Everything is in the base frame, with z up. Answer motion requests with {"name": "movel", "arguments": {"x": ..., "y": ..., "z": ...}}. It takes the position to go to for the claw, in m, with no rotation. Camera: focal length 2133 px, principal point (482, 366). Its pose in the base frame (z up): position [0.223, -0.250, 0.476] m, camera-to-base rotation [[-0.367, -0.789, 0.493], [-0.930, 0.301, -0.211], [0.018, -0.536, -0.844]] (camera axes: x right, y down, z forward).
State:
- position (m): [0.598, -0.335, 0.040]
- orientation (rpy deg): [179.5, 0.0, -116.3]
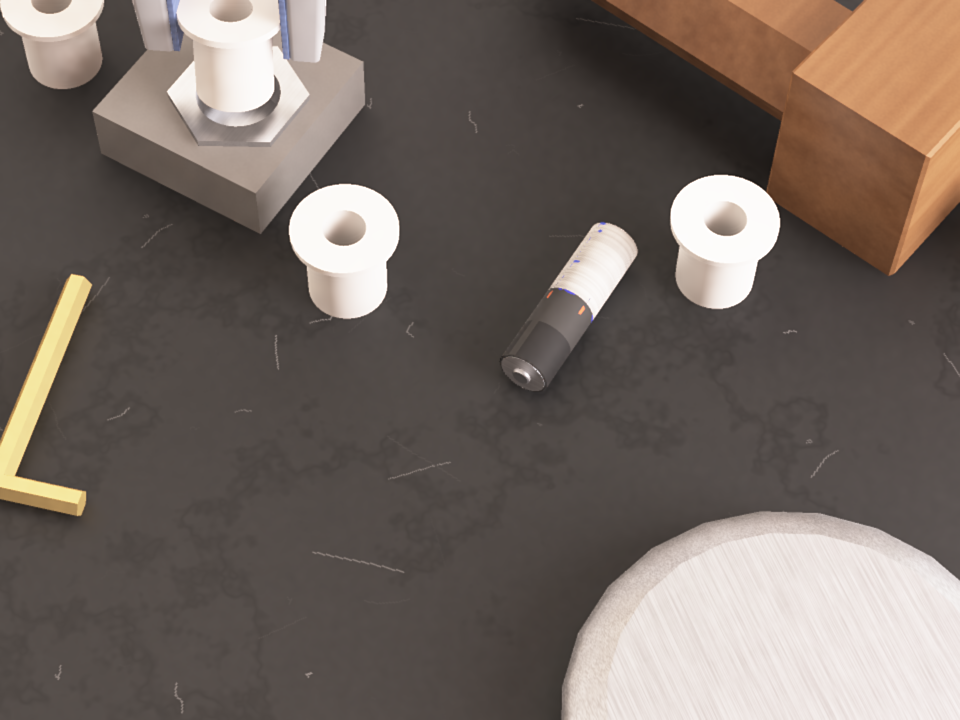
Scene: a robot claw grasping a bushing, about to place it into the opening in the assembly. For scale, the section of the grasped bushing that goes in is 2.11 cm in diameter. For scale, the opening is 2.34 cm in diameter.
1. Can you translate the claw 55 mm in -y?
{"name": "movel", "arguments": {"x": 0.598, "y": -0.390, "z": 0.040}}
